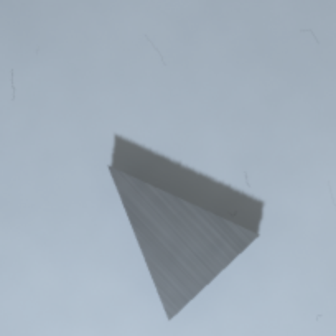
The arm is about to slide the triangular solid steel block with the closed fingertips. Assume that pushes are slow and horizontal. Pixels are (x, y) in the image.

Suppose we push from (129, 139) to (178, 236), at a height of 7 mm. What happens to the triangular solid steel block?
It slides, and turns counterclockwise by about 15° (seen from above).
